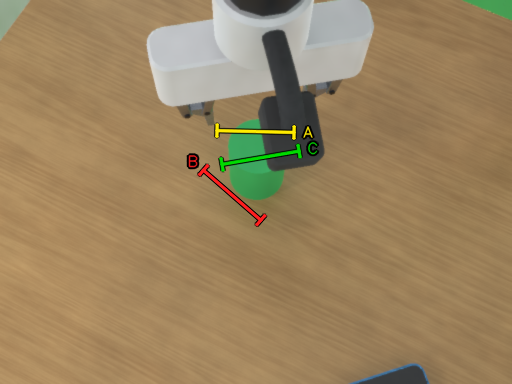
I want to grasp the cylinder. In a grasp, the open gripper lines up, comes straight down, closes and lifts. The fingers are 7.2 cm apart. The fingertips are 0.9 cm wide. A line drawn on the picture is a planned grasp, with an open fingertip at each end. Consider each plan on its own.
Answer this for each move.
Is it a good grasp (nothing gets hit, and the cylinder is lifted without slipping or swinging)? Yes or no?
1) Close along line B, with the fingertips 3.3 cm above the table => No
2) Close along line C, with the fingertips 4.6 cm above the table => Yes
